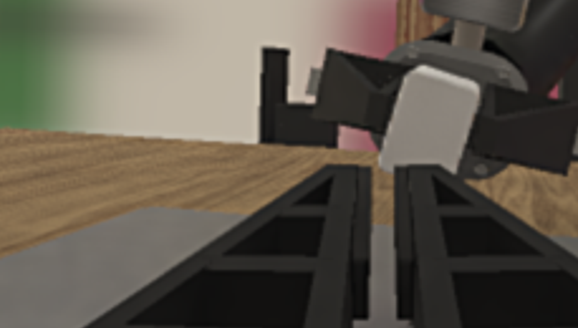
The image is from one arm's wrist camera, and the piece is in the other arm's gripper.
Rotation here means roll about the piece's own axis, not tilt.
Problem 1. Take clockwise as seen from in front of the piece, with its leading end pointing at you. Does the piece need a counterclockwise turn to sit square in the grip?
yes
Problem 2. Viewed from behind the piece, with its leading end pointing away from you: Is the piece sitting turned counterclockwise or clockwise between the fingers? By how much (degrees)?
counterclockwise, 6°
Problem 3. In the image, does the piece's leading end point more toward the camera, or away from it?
toward
